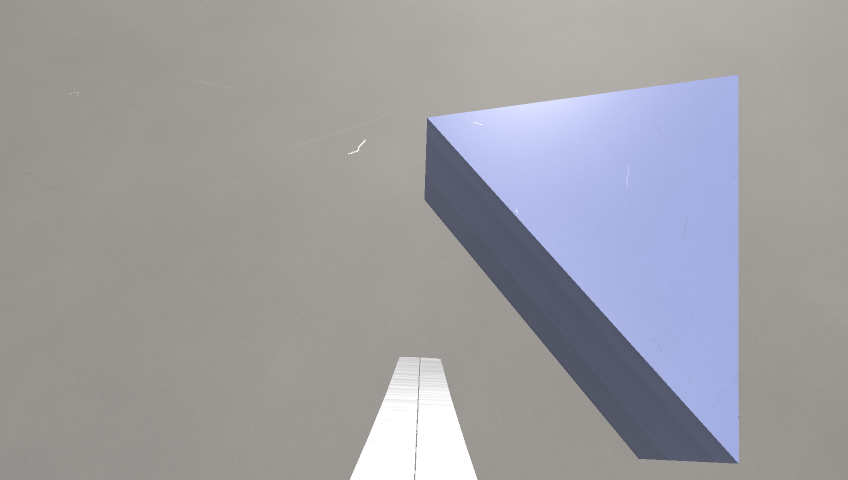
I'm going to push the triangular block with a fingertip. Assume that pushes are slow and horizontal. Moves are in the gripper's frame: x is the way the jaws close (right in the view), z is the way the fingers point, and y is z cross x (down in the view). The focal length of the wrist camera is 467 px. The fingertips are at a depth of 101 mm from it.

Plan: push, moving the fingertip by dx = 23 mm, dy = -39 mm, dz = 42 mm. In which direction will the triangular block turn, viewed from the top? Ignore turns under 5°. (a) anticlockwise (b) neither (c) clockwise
c
